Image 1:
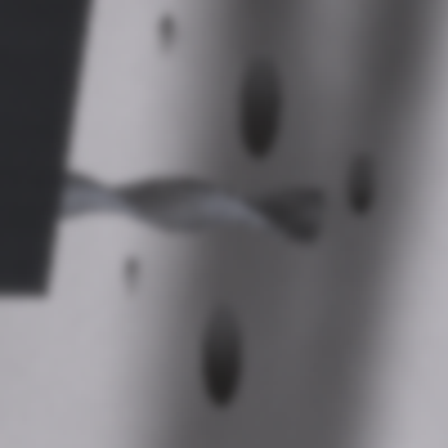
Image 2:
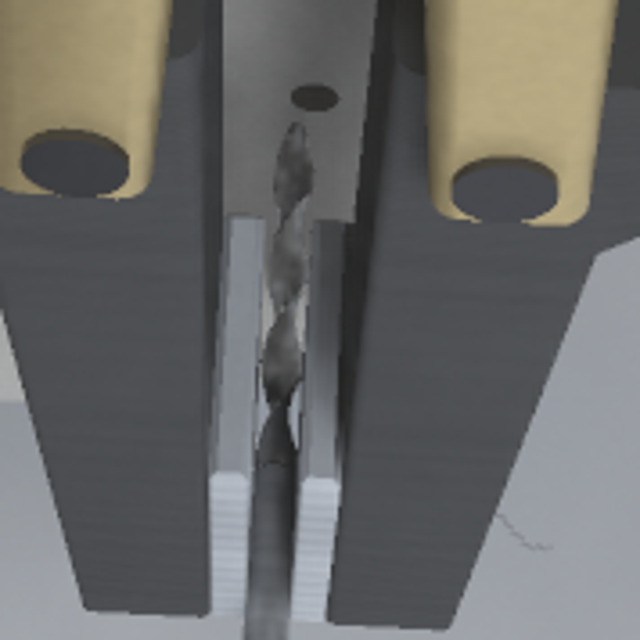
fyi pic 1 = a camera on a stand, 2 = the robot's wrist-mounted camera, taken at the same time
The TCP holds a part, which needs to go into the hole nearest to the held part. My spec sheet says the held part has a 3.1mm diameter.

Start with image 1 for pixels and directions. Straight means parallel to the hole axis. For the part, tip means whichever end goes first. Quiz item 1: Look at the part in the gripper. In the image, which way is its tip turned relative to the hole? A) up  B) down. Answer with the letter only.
B
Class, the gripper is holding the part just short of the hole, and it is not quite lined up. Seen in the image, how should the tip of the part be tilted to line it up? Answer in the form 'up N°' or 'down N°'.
up 3°
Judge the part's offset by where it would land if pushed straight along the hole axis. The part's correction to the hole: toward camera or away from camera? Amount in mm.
Toward camera, 2 mm.
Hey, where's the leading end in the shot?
(317,216)
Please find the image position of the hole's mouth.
(361,182)
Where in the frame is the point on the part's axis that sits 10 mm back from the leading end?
(145,202)
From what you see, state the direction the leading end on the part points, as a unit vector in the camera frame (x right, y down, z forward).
[0.96, 0.04, 0.28]
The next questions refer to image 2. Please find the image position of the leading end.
(297,134)
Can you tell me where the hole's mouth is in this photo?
(314,98)
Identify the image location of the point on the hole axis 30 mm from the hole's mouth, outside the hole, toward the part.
(295,481)
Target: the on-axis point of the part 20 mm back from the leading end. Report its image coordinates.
(282,376)
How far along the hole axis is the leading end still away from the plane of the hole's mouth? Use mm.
2 mm
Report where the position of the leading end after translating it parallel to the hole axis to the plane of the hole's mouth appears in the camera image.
(298,114)
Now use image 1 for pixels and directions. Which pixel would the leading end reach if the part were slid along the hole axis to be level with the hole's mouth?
(346,216)
